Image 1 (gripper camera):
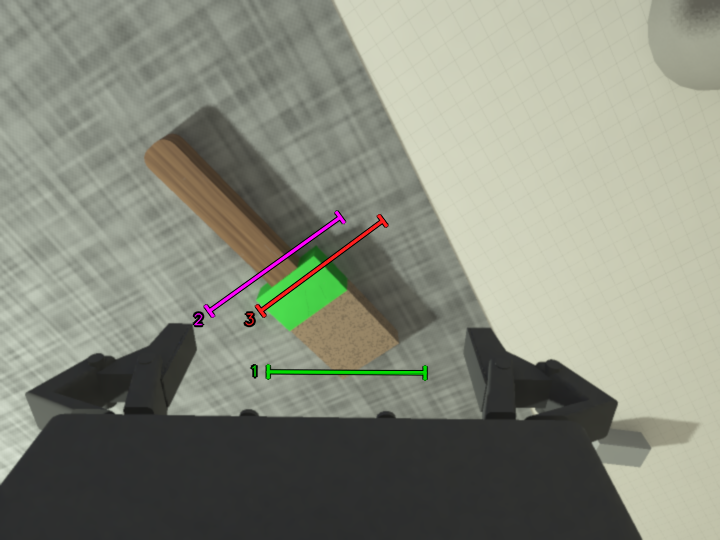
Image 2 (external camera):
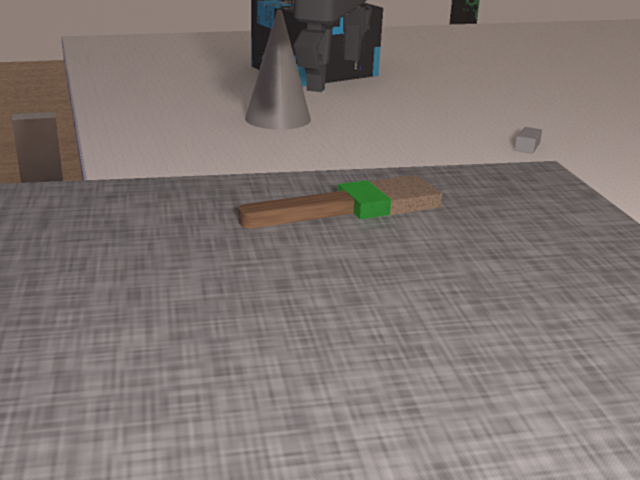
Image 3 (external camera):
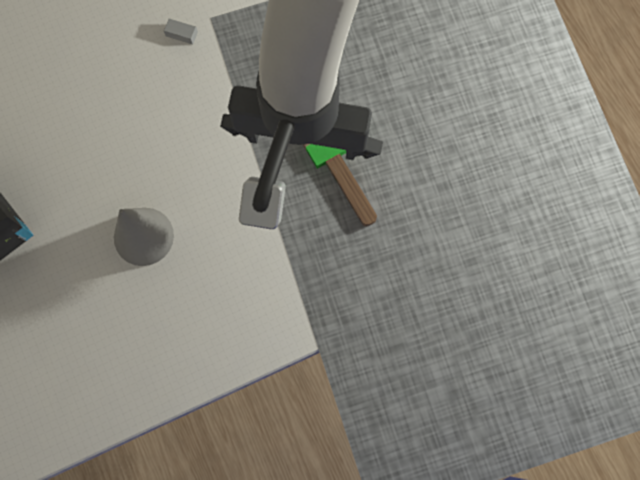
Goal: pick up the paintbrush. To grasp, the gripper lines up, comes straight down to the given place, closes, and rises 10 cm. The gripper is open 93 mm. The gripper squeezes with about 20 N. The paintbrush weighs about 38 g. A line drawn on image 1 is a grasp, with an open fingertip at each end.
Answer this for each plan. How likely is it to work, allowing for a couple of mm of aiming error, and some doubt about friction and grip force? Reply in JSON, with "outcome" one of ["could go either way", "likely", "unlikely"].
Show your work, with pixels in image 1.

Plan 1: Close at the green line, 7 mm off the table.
Open fingertips: [268, 371] and [425, 372]
Way in: clear.
The fingers overlap it by 5 mm from their tips.
They meet a corner or a slope.
That's too steep for friction to hold.
Answer: {"outcome": "unlikely"}
